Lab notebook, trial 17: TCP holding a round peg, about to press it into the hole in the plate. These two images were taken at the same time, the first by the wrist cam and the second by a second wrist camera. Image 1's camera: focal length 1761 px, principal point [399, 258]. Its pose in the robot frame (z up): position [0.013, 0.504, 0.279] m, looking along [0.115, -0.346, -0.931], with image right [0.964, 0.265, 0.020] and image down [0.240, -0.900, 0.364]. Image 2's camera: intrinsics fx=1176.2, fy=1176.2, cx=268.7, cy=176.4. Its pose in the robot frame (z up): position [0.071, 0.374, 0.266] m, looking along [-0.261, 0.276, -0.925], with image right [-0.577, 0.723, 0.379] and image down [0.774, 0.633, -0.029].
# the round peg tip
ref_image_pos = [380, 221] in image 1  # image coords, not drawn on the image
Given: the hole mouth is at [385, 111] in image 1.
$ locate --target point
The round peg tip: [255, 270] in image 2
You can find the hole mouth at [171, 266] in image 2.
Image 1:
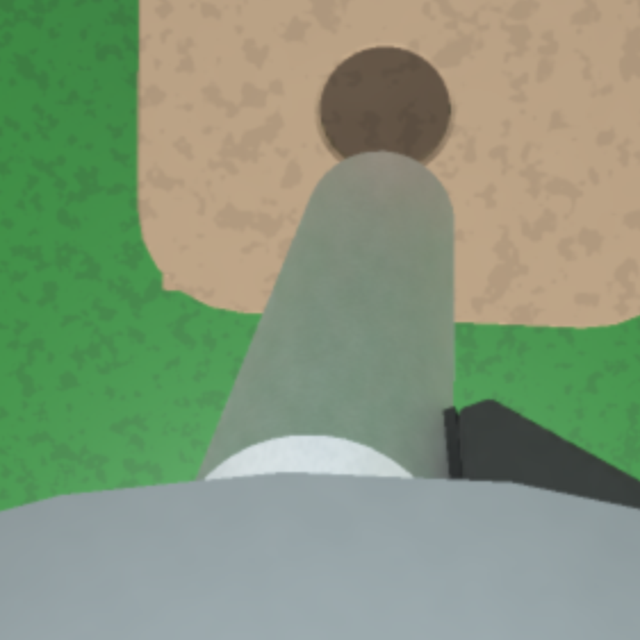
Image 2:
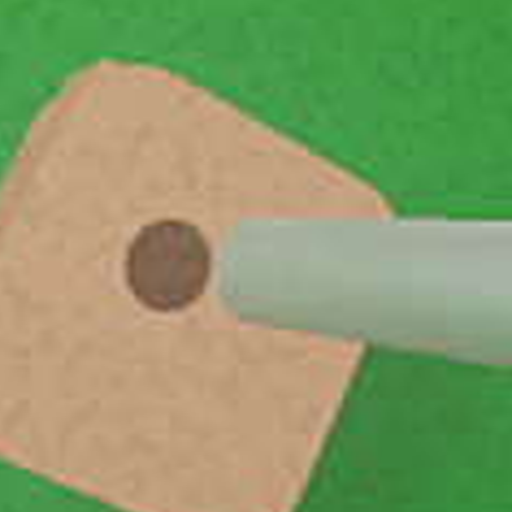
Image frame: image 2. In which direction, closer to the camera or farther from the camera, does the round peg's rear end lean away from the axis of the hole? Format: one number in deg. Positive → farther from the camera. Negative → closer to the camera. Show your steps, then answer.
If it were straight, the round peg would be seen about 22° from end-on
It's seen about 30° from end-on
Its rear end leans 30 - 22 = 8° farther from the camera, so its tip points closer to the camera
Final answer: 8
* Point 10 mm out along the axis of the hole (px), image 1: [386, 132]
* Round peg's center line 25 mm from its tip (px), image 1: [370, 272]
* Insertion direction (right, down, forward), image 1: [-0.02, -0.36, 0.93]
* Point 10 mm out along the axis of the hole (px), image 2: [187, 268]
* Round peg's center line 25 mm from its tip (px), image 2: [339, 278]
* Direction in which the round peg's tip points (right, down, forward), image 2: [-0.51, 0.02, 0.86]
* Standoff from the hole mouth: 44.9 mm
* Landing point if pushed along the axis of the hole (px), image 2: [173, 260]
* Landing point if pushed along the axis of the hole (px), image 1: [377, 113]
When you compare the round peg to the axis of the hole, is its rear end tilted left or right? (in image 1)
Left
